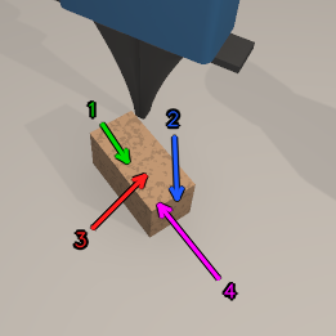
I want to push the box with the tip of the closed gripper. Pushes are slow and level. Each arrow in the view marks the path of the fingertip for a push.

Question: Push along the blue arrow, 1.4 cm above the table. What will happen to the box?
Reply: It slides, and turns clockwise by about 20° (seen from above).
